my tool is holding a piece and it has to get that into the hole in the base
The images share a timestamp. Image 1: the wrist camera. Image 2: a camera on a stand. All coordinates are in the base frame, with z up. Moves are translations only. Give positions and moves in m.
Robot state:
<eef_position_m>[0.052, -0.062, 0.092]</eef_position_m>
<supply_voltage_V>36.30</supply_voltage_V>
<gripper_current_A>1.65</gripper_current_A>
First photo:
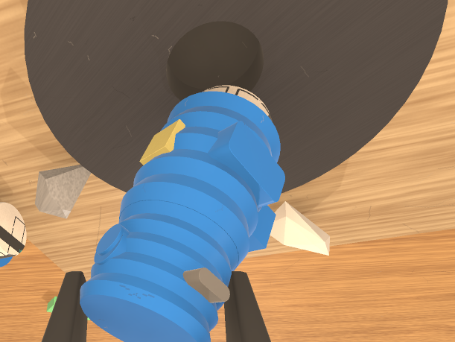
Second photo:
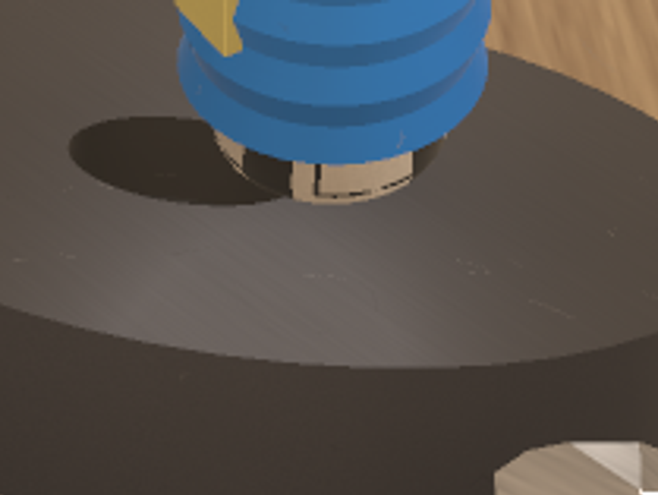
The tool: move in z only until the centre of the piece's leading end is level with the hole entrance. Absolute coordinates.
[0.052, -0.062, 0.086]
